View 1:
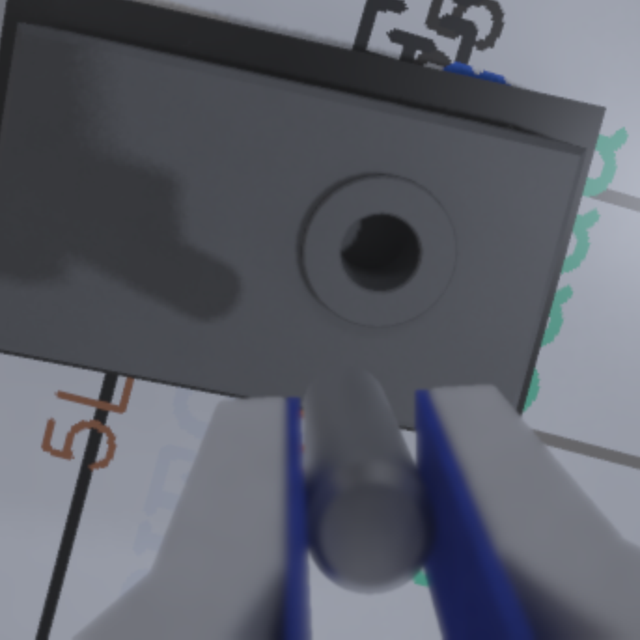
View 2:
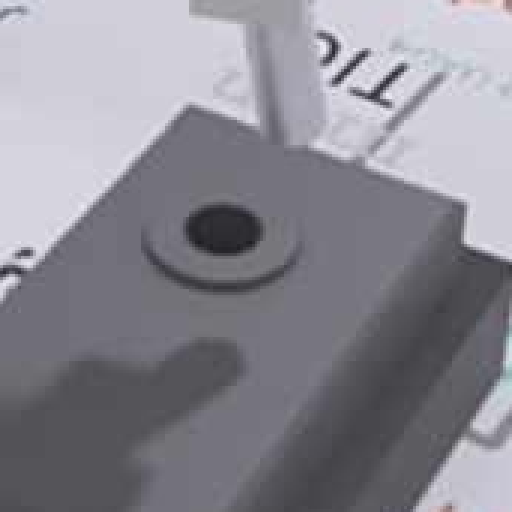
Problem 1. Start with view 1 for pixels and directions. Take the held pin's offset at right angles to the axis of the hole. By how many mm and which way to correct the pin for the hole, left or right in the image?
10.6 mm right
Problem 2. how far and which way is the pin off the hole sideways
10.6 mm left
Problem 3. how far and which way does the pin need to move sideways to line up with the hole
10.6 mm right
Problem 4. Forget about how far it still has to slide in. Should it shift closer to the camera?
Yes
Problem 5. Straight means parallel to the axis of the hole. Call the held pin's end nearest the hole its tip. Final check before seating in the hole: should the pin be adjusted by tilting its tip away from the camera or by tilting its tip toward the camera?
It should be adjusted by tilting its tip 10° toward the camera.
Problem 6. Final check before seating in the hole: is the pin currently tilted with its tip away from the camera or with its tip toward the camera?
It is tilted with its tip 10° away from the camera.
